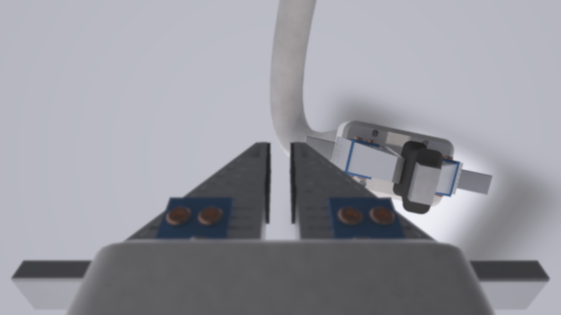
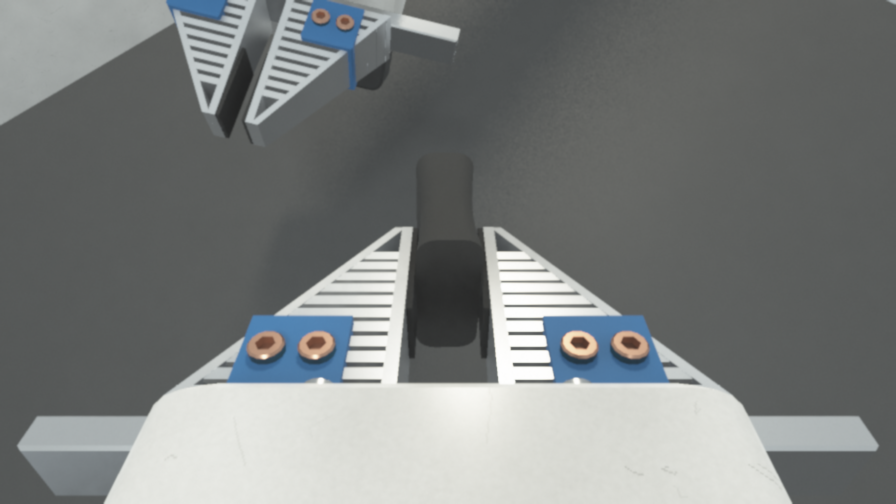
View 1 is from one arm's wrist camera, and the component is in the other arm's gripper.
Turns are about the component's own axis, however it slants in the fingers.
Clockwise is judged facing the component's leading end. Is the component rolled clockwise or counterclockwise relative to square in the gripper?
Counterclockwise
